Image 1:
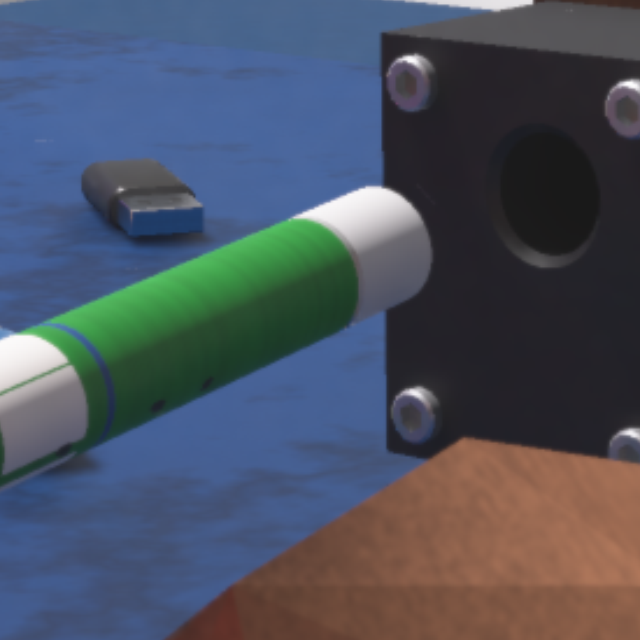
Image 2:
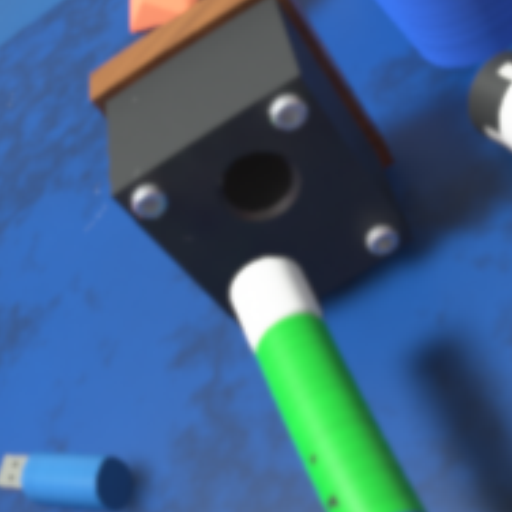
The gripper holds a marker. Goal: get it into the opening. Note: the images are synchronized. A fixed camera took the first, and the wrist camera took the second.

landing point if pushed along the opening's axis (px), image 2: [246, 205]
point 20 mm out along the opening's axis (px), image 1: [431, 223]
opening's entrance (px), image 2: [258, 186]
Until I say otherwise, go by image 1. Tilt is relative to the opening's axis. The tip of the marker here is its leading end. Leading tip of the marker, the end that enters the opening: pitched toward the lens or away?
Away
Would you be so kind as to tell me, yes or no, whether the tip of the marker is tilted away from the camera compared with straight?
Yes
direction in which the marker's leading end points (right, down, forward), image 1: [0.54, -0.22, 0.81]
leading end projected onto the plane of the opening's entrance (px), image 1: [511, 210]
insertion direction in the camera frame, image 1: [0.62, -0.14, 0.78]
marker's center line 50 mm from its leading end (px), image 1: [102, 370]
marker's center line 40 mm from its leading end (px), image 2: [347, 456]
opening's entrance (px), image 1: [542, 195]
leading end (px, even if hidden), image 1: [386, 243]
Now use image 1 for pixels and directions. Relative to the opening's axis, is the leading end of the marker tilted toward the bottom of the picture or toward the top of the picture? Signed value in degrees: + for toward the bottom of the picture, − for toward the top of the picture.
-6
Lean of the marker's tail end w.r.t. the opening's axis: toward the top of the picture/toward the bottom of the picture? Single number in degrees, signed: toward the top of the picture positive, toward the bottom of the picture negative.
-6
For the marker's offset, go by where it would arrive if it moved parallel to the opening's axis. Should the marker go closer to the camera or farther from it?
Closer
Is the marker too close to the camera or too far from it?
Too far
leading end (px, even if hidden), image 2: [265, 283]
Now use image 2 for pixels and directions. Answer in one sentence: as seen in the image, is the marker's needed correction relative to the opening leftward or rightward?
Its needed correction is rightward.
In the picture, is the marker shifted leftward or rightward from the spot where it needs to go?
It's shifted leftward.
